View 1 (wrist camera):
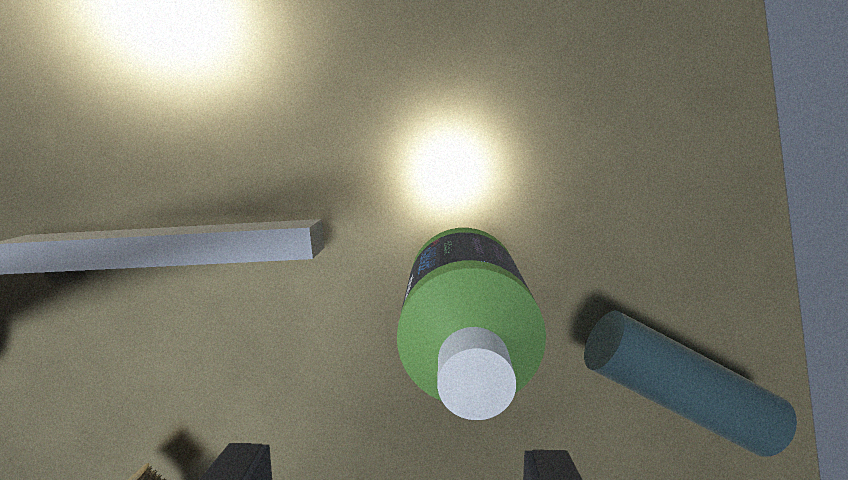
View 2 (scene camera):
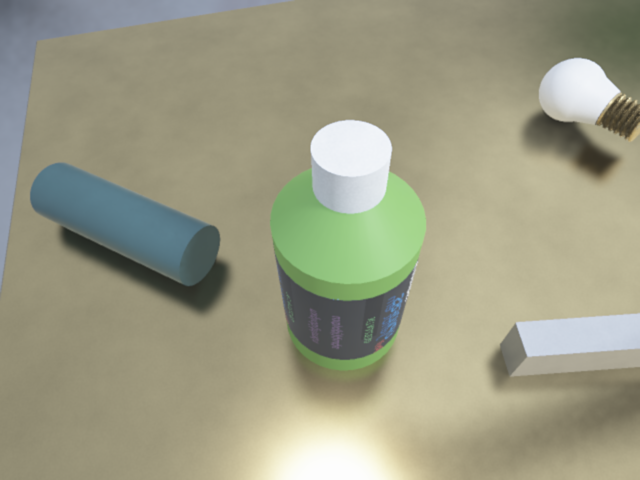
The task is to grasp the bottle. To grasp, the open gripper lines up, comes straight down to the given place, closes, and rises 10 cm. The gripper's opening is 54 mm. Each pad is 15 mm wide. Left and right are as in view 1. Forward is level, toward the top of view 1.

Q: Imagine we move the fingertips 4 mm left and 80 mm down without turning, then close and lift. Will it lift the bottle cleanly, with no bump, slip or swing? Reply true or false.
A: false

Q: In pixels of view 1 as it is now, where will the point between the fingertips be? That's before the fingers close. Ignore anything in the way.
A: (406, 329)
